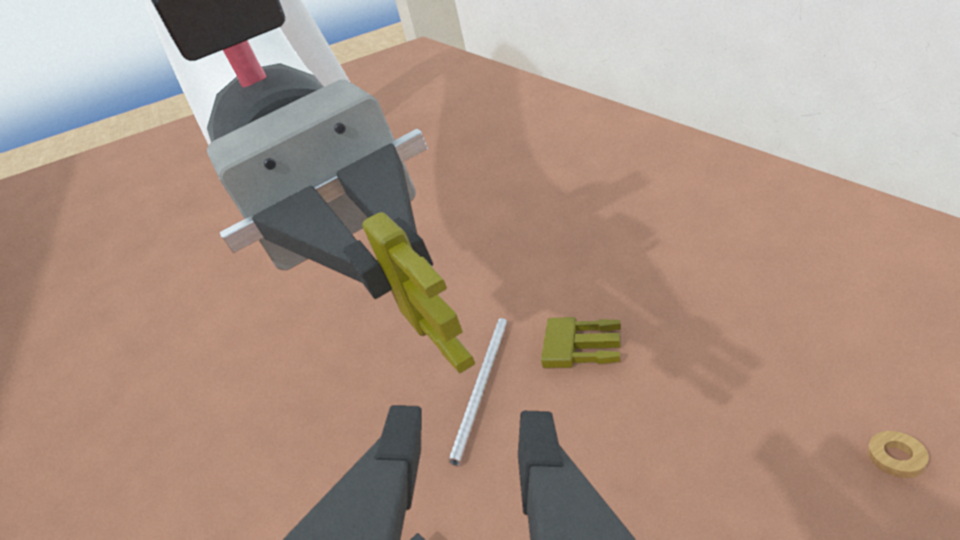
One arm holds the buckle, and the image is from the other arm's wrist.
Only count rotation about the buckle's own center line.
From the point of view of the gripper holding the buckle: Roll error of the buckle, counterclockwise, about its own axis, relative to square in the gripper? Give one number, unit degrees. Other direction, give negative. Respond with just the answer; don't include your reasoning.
3
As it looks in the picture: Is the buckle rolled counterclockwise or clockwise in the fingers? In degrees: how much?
clockwise, 3 deg
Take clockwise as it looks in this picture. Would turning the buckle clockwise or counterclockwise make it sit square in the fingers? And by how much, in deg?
counterclockwise, 3 deg
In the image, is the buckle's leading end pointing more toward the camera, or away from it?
toward
